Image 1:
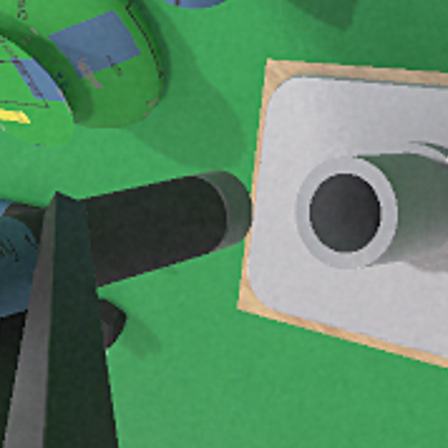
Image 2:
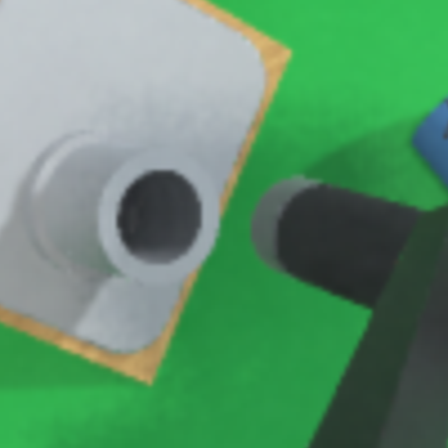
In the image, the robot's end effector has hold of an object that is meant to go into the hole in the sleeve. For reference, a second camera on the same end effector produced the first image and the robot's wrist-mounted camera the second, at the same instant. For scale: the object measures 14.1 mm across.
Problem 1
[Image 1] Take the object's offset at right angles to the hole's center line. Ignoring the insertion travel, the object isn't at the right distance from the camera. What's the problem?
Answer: It's too far from the camera.
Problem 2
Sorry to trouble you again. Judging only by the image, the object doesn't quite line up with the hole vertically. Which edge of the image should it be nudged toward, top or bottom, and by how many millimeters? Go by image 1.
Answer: Bottom, 3.3 mm
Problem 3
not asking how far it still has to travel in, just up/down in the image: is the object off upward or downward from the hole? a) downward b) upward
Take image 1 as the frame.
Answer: b
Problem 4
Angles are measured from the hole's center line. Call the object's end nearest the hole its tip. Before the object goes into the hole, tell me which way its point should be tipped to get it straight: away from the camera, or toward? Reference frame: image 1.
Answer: Toward
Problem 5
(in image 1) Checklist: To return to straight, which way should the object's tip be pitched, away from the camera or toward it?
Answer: The tip should be pitched 4° toward the camera.
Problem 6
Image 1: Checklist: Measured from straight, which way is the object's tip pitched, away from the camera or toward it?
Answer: The tip is pitched 4° away from the camera.
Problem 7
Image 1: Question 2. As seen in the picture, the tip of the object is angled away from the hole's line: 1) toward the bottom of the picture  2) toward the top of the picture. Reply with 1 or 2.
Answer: 2
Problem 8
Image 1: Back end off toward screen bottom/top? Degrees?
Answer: Toward screen bottom, 5°
